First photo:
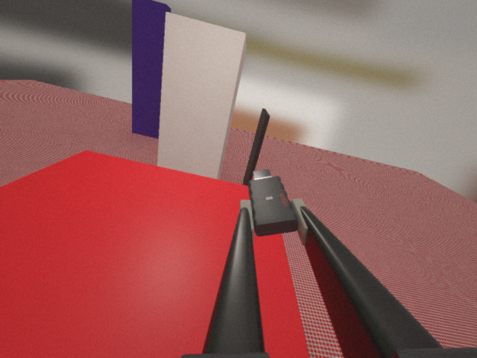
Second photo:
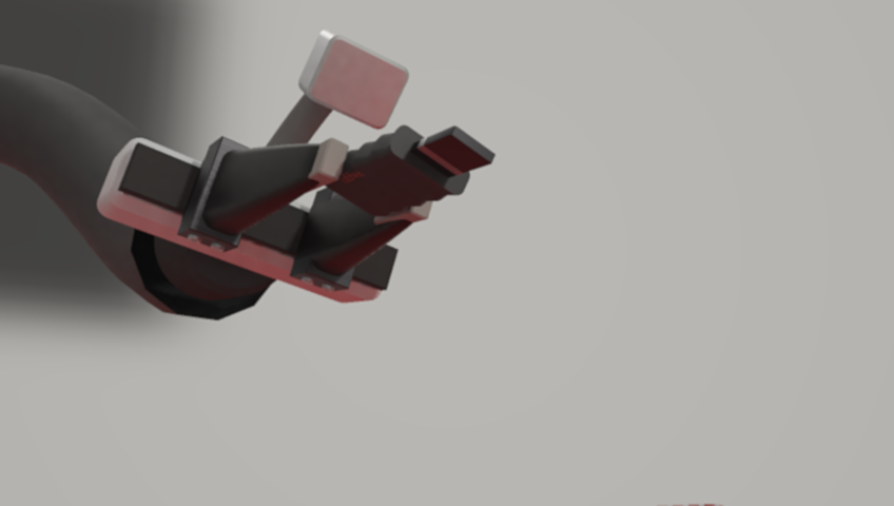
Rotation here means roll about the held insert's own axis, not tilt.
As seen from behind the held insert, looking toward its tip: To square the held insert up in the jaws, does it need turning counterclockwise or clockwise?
Clockwise

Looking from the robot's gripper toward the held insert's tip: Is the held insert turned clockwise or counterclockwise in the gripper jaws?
Counterclockwise

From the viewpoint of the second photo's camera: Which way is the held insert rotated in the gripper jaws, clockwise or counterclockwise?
Clockwise

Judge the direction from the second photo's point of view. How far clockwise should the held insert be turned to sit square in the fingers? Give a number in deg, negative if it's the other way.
-9
